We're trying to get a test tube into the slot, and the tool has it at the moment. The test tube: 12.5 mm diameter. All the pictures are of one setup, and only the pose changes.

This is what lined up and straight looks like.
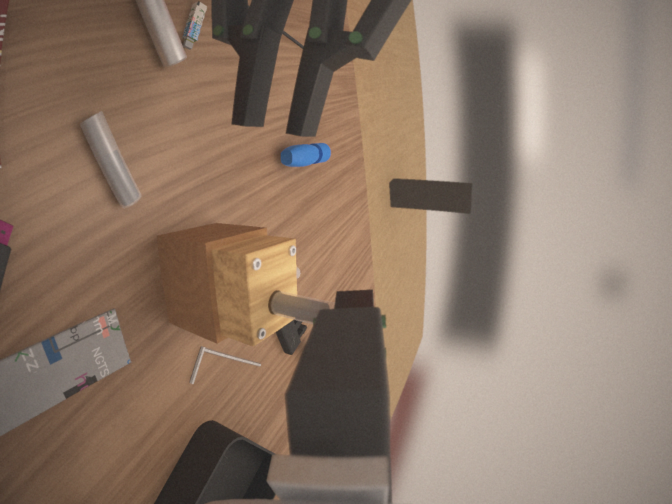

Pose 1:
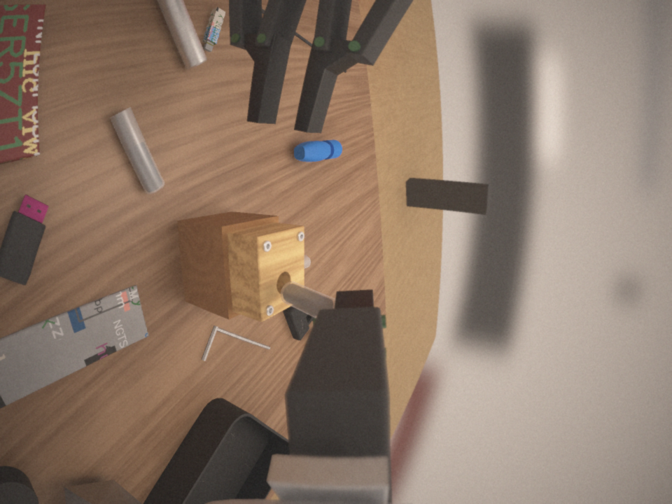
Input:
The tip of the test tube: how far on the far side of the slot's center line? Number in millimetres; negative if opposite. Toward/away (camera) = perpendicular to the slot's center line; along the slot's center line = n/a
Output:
-5.8
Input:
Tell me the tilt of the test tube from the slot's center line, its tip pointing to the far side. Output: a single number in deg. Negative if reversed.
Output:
9
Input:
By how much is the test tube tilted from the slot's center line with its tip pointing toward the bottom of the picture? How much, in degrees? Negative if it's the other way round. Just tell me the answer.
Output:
-7
